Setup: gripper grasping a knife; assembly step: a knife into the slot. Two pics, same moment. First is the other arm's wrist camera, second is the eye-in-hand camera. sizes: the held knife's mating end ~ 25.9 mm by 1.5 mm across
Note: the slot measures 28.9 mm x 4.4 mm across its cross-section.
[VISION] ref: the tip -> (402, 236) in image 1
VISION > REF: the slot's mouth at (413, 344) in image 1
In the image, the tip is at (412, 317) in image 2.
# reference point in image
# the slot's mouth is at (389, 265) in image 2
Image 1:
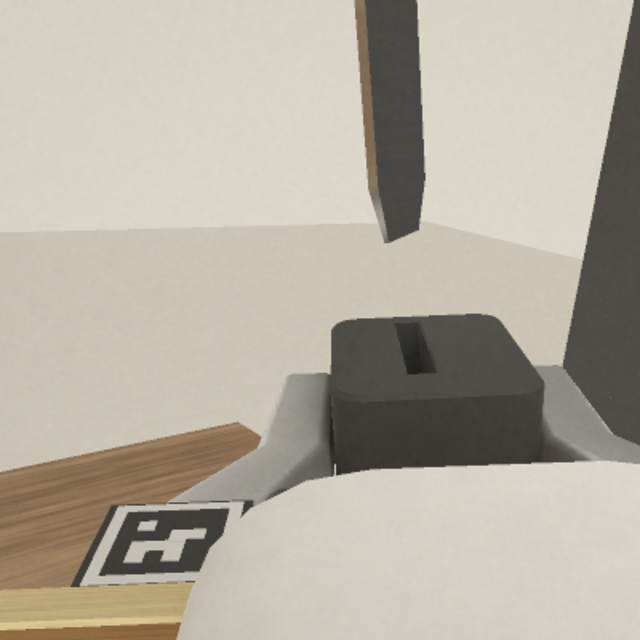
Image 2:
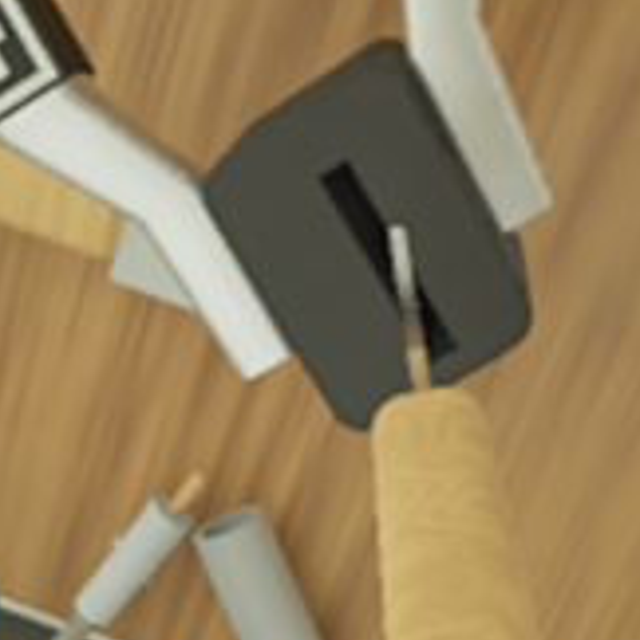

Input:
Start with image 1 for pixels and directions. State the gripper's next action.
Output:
Swing the knife's tail end 2 degrees right and 3 degrees toward the camera, pivoting on its tip. Roll it 21 degrees counterclockwise, as seen from its tail end. Shift the knife 0.15 cm right and 0.48 cm toward the camera. Then guide it straight in.
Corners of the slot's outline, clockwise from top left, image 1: (394, 321), (418, 320), (437, 372), (407, 373)
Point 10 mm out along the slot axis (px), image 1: (412, 284)
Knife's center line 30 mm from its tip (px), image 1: (389, 23)
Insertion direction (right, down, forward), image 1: [0.02, 0.89, 0.45]
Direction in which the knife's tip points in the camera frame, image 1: [0.06, 0.91, 0.40]
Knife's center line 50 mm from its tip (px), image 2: (430, 432)
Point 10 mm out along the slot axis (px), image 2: (387, 278)
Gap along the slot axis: 1.67 cm
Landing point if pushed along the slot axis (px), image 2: (415, 292)
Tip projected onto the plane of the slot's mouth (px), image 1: (404, 336)
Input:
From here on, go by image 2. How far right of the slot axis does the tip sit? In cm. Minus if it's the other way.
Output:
0.35
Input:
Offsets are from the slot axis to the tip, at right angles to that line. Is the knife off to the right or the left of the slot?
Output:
It's off to the right.
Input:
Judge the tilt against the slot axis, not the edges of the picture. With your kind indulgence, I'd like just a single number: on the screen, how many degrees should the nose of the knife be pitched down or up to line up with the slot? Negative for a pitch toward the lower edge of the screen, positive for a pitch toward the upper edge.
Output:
-2°
